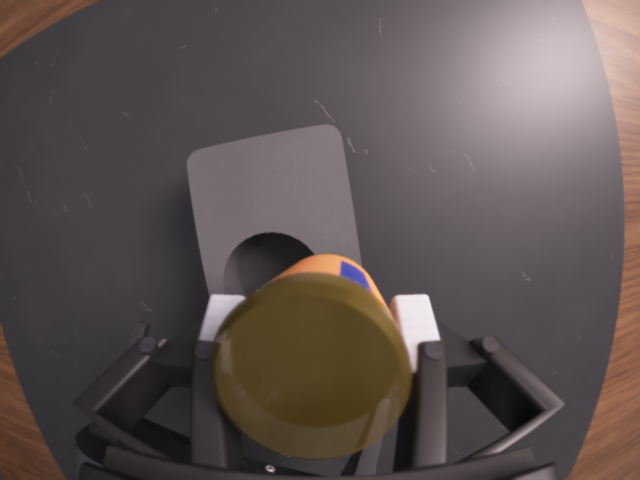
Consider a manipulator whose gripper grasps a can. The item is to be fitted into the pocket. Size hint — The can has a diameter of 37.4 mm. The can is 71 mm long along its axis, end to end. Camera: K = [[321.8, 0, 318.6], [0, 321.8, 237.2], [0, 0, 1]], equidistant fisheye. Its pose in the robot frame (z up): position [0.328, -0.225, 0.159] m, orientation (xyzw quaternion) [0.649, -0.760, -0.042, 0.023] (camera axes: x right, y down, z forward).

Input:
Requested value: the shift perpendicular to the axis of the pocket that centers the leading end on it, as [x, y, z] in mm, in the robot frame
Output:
[7.8, 21.6, 0.0]
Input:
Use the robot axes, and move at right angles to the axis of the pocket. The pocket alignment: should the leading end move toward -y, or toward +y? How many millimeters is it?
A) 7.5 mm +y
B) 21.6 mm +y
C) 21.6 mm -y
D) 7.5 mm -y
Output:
B
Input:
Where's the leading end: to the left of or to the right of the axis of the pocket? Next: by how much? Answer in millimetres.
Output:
Right, 22.8 mm
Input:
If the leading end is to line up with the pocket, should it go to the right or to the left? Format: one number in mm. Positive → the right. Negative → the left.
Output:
-22.8
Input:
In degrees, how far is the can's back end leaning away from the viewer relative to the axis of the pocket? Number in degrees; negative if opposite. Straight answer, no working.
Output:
-3
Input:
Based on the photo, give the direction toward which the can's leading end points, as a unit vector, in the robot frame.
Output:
[-0.08, -0.05, -1.00]
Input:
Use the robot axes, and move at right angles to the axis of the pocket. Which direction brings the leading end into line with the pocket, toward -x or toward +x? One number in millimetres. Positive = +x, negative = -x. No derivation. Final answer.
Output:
7.8
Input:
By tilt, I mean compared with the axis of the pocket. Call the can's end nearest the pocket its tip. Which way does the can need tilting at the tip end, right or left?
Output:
Left
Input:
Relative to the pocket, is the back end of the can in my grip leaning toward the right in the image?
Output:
No
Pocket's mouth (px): (272, 283)
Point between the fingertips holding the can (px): (319, 314)
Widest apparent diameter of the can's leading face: 86 px
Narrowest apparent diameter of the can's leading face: 83 px
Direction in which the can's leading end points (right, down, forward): [0.08, -0.02, 1.00]
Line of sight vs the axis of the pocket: 17°
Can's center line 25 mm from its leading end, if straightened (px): (327, 323)
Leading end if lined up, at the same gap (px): (269, 289)
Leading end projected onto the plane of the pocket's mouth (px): (327, 294)
